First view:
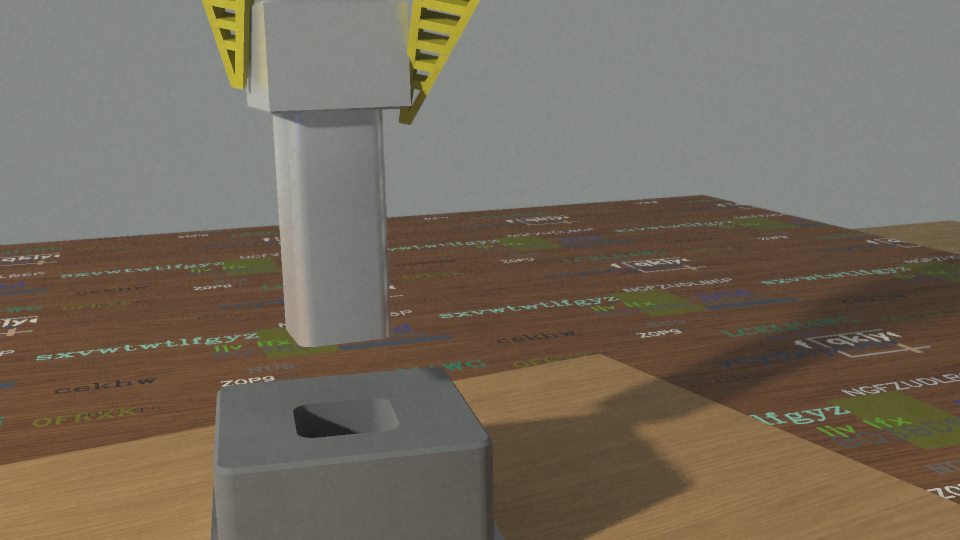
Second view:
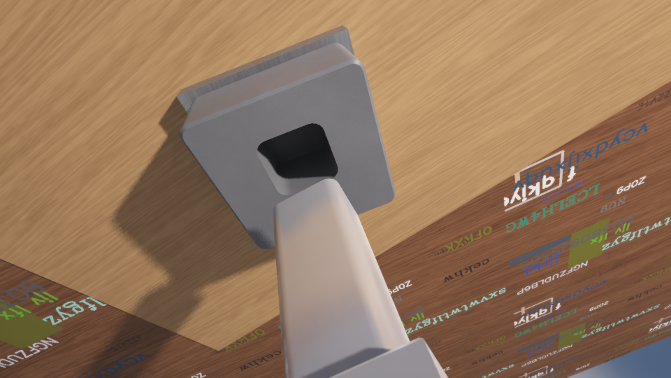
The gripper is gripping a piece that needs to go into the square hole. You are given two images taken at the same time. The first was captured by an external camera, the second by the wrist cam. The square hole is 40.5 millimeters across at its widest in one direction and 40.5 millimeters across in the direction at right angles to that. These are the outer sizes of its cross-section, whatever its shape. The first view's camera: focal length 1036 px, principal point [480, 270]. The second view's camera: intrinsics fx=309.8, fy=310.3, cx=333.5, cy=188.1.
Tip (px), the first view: [337, 331]
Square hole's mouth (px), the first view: [345, 416]
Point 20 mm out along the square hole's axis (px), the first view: [342, 369]
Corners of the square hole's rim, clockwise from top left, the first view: [292, 405], [387, 396], [402, 429], [297, 439]
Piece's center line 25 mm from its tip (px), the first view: [334, 272]
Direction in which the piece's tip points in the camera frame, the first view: [0.02, 0.98, 0.21]
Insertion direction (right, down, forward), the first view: [0.02, 0.98, 0.21]
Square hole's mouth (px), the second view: [299, 161]
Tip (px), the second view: [317, 215]
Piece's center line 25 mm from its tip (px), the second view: [325, 248]
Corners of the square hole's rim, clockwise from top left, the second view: [252, 145], [320, 119], [340, 175], [281, 198]
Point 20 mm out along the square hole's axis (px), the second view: [303, 180]
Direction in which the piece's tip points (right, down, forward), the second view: [-0.20, -0.57, 0.80]
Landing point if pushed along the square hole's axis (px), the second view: [309, 183]
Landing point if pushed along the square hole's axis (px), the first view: [341, 403]

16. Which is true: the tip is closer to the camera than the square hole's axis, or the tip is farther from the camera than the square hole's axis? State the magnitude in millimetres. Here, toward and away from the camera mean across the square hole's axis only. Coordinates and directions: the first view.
17.3 mm farther

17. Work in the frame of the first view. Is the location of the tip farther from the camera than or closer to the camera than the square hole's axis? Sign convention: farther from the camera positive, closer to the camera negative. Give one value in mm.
17.3

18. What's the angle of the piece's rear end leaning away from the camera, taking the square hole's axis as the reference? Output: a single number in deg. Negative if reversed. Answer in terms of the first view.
0.0

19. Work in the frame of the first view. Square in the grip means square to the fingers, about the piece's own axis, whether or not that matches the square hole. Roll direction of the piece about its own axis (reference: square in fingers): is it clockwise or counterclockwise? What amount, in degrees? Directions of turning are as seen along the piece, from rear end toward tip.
25.8 degrees counterclockwise

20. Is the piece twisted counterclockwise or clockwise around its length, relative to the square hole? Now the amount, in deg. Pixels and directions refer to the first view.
7.9 degrees counterclockwise

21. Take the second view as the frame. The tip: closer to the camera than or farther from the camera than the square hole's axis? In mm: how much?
17.1 mm farther

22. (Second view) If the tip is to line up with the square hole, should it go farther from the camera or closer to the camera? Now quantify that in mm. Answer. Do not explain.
17.1 mm closer

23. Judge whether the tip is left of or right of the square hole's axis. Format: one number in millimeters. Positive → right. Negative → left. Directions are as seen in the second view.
2.7
